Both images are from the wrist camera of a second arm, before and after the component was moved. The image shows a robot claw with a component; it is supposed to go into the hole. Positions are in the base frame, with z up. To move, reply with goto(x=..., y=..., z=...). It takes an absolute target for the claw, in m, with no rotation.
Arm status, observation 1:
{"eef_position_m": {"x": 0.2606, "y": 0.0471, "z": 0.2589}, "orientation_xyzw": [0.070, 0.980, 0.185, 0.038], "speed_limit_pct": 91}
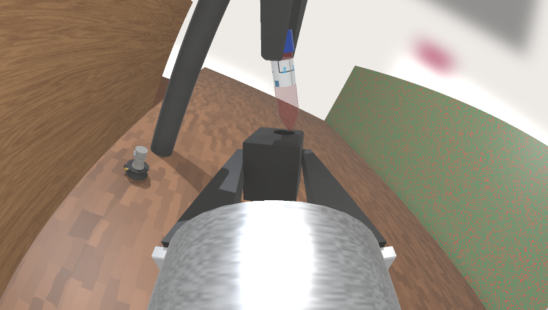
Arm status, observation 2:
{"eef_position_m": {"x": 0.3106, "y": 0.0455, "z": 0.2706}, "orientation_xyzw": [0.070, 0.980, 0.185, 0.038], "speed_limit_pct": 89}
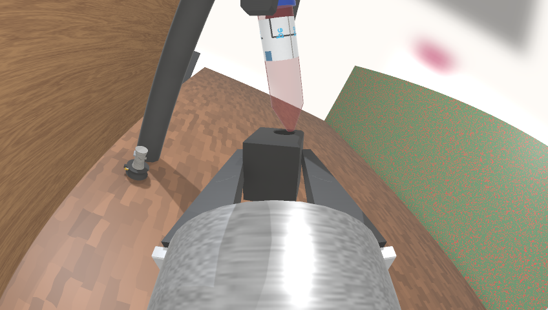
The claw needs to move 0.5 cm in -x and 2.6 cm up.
goto(x=0.3056, y=0.0455, z=0.2966)

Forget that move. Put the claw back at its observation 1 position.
goto(x=0.2606, y=0.0471, z=0.2589)
